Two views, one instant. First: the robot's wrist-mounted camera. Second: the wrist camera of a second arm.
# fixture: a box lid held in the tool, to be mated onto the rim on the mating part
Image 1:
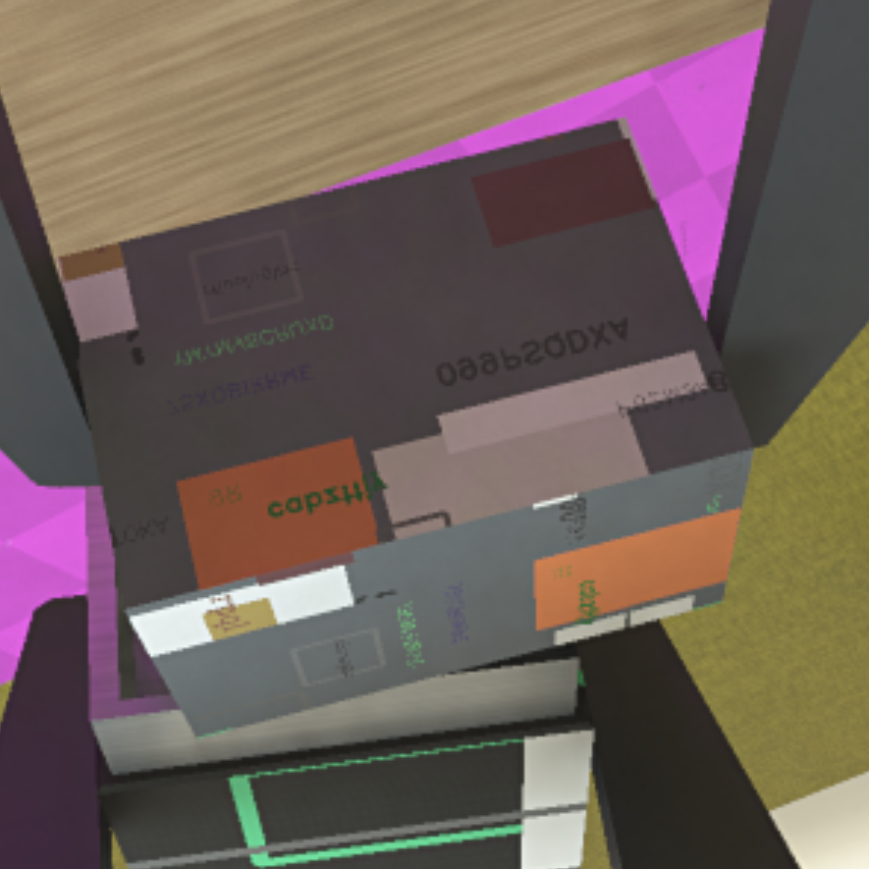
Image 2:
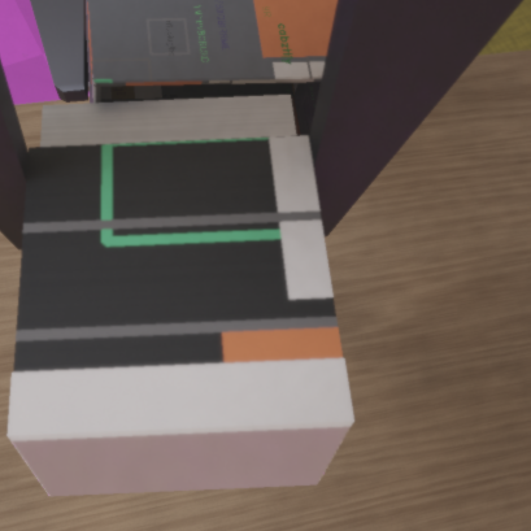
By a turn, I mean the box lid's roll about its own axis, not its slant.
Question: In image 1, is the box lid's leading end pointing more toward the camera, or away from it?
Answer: away
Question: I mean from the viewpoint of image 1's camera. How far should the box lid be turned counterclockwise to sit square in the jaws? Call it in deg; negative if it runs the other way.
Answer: -11
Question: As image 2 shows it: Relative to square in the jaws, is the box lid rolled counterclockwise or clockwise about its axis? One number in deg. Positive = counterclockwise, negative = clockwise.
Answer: -11
